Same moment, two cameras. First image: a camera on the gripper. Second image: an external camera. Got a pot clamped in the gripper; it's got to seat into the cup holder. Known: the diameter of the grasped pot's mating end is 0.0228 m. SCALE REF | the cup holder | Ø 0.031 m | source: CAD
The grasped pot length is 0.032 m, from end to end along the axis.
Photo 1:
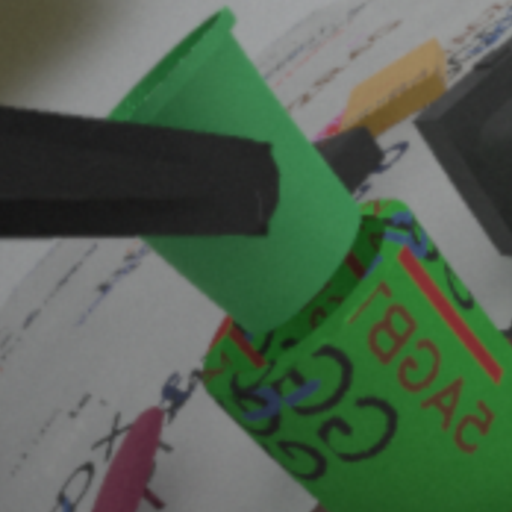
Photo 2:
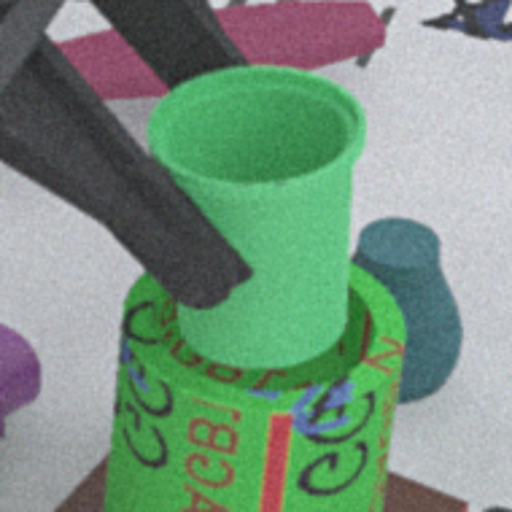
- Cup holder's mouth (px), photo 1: (299, 289)
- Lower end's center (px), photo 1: (299, 264)
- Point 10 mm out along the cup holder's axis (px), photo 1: (256, 234)
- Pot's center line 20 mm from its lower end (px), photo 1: (199, 157)
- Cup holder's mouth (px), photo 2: (263, 321)
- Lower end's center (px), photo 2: (262, 319)
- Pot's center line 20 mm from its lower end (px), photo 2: (258, 198)
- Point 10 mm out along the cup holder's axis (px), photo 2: (270, 263)
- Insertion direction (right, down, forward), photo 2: [-0.02, 0.75, 0.66]
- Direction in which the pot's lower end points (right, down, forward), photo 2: [0.09, 0.77, 0.63]
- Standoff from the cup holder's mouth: 4 mm
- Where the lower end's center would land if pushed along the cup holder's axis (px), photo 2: (260, 341)
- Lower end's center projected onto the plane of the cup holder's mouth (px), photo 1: (316, 285)
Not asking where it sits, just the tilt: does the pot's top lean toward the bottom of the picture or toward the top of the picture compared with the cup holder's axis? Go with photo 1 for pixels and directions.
Down
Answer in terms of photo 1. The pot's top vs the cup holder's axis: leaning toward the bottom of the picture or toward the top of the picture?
Down
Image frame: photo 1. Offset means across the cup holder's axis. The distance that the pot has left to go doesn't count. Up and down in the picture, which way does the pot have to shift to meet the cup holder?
Down
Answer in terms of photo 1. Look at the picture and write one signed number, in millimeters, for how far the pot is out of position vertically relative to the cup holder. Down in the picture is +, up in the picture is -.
-2 mm
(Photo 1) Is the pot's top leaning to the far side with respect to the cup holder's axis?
No
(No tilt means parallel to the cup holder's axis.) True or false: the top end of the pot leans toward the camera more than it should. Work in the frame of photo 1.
True
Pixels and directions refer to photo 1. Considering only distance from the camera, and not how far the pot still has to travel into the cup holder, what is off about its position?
It is too close to the camera
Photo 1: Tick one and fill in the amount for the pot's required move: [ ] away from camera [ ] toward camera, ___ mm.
Away from camera, 4 mm
